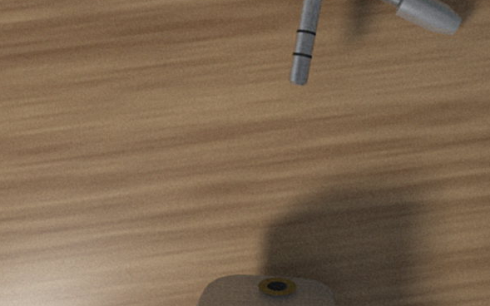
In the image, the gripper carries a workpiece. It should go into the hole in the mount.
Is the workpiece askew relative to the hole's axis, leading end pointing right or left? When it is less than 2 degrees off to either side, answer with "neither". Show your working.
Leading end at [297, 84]
20 mm back along its center line: [307, 24]
If it were straight, that would be at [301, 23]
The difference has a component of 6.7 px right
At about 3.08 px/mm, that's 6.7 / 3.08 = 2.2 mm
Its back end leans asin(2.2 / 20) = 6° that way, so its leading end points left
So: left
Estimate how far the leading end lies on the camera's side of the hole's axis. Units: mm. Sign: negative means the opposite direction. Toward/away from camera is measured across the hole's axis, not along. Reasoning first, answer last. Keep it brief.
Leading end at [297, 84], hole at [277, 286]
Gap along the axis ≈ 67.4 mm
Pushed straight in, it lands at [283, 288]
Its miss has a component of 1.6 px toward the camera
Scale that way ≈ 1.43 px/mm
Offset = 1.6 / 1.43 = 1.1 mm
So: 1.1
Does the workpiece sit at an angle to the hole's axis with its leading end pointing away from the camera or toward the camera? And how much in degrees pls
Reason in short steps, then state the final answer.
If it were straight, the workpiece would be seen about 91° from end-on
It's seen about 93° from end-on
Its back end leans 93 - 91 = 2° away from the camera, so its leading end points toward the camera
So: toward, 2 degrees
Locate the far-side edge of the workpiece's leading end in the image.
[297, 85]
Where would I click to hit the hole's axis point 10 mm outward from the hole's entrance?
[279, 256]
